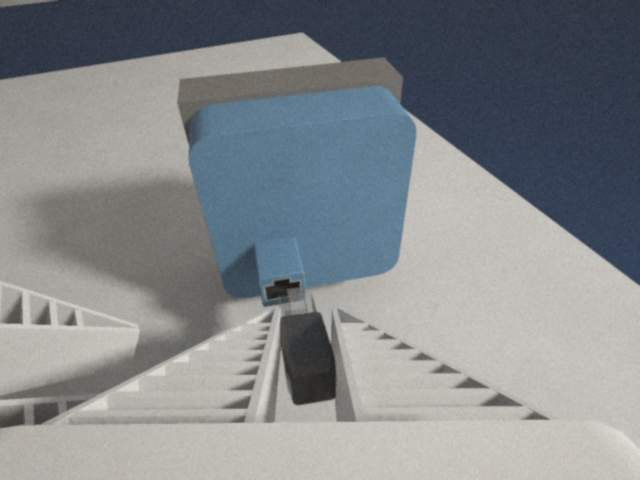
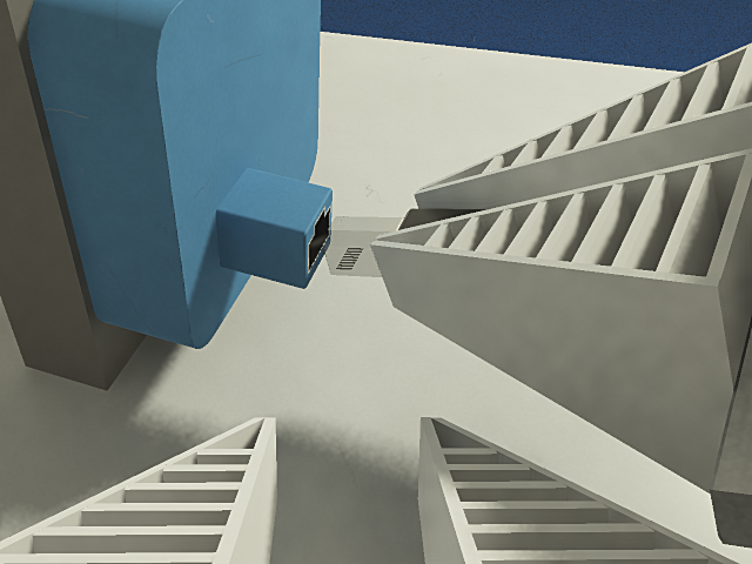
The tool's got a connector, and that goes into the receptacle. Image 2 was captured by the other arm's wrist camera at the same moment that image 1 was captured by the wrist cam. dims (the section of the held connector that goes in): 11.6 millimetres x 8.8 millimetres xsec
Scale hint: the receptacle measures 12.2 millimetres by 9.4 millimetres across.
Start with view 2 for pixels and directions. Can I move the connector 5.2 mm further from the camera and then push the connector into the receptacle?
Not yet. That move goes the wrong way. Tilt the connector's back end 11° toward the bottom of the picture and 12° further from the camera, pivoting on its tip. Turn it 3° anticlockwise, as seen from its back end. Move the connector 5.2 mm nearer to the camera. Then push it straight in.
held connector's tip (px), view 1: x=295, y=301
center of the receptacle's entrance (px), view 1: x=283, y=290
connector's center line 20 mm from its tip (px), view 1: x=303, y=337
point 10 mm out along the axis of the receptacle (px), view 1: x=287, y=313
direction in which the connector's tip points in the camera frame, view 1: [-0.18, -0.43, 0.89]
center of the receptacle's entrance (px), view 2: x=319, y=239
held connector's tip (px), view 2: x=336, y=245
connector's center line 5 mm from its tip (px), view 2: x=358, y=246
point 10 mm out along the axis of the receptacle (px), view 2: x=366, y=251
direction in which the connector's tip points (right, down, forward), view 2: [-0.93, -0.05, 0.36]
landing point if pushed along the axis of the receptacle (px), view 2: x=324, y=242
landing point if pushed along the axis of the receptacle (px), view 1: x=294, y=295
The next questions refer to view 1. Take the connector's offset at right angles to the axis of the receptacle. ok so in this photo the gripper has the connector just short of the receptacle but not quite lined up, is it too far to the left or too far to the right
too far to the right
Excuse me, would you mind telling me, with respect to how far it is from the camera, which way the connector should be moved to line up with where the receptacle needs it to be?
Nearer the camera
